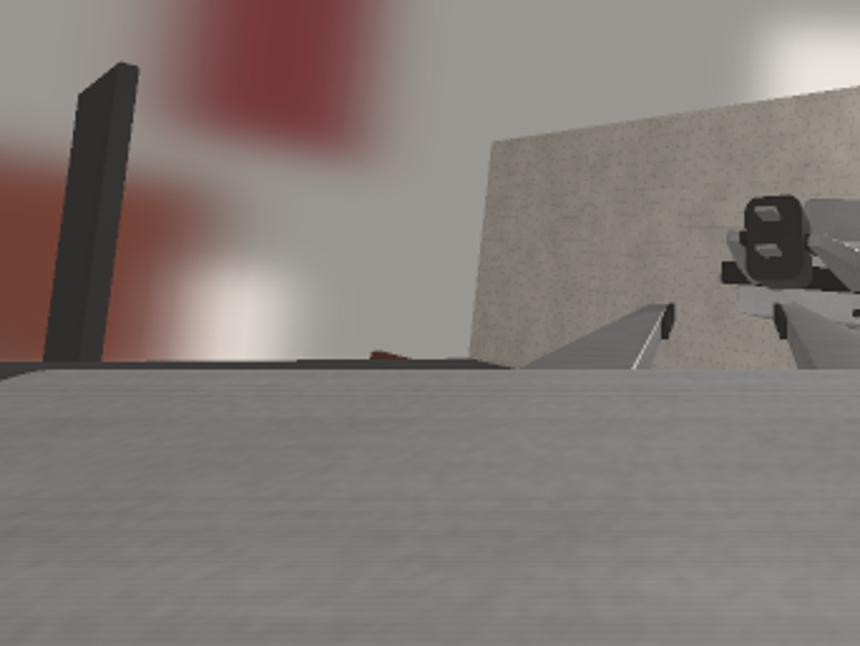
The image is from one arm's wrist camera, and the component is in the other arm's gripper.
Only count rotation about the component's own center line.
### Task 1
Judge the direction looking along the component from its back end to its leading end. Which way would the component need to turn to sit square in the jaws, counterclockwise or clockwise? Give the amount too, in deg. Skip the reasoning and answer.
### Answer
7 degrees counterclockwise

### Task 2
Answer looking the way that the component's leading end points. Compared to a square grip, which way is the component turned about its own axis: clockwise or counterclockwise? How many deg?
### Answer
7 degrees clockwise

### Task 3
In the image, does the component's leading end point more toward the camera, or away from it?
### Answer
toward
